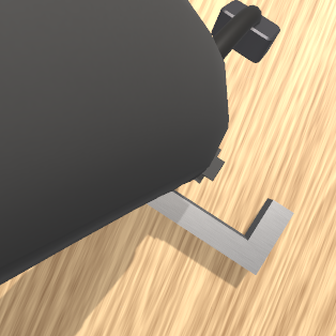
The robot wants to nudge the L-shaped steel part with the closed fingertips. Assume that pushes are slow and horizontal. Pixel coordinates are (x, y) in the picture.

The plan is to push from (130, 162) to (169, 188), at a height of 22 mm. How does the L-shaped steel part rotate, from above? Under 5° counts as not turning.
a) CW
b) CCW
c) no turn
c

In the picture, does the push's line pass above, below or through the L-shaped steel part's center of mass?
Through it

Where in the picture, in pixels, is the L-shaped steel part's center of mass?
(221, 224)

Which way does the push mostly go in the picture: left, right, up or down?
right
